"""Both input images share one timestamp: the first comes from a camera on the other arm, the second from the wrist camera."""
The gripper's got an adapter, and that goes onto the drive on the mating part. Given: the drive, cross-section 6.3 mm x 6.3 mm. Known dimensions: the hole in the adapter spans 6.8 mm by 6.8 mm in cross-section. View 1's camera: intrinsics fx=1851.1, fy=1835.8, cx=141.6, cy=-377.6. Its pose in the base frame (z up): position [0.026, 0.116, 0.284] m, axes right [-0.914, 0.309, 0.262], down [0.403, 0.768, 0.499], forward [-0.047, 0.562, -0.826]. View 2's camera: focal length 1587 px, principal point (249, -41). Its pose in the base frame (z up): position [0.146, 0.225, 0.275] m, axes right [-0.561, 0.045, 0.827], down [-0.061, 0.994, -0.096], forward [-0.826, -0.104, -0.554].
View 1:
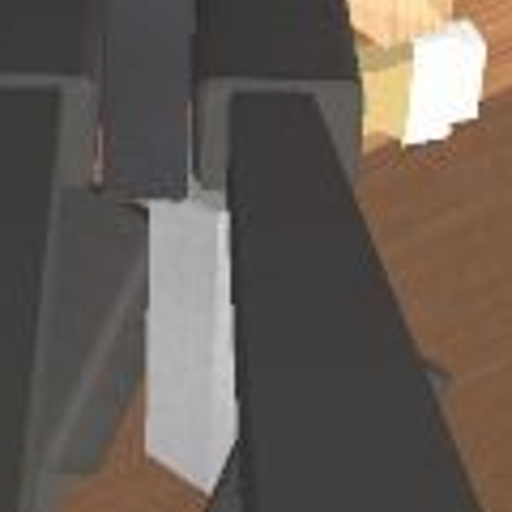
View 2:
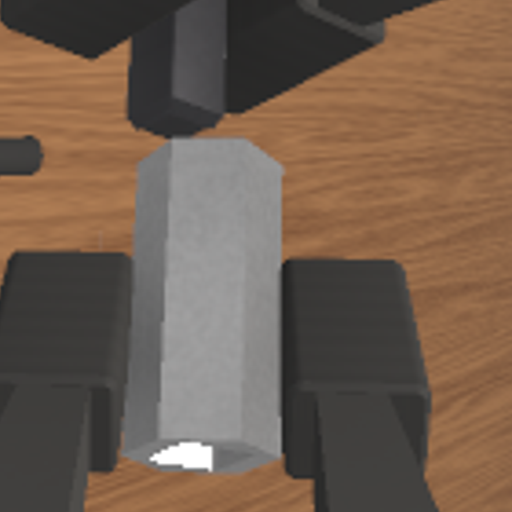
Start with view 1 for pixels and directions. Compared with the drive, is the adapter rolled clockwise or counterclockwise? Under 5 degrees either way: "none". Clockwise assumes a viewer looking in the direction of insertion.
Counterclockwise

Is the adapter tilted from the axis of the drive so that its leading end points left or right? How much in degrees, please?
Left, 0.1 degrees

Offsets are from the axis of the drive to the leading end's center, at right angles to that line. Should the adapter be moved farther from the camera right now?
No

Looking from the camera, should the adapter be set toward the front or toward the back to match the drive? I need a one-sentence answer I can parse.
It should be set toward the front.
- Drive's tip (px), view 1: (144, 183)
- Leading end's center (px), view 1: (232, 161)
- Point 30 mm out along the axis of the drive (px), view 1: (138, 498)
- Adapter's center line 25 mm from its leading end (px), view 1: (222, 423)
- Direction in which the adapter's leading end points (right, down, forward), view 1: [0.01, -0.94, -0.34]
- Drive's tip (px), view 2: (174, 128)
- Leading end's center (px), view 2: (210, 161)
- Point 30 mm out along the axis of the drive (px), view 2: (158, 486)
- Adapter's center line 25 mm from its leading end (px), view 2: (201, 444)
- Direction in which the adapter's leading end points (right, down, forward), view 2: [0.02, -0.86, 0.51]
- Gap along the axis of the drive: 0 mm
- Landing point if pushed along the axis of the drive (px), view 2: (210, 159)
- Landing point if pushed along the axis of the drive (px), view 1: (232, 160)

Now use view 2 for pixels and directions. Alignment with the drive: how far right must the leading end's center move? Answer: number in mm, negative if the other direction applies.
-3

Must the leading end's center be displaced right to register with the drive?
No
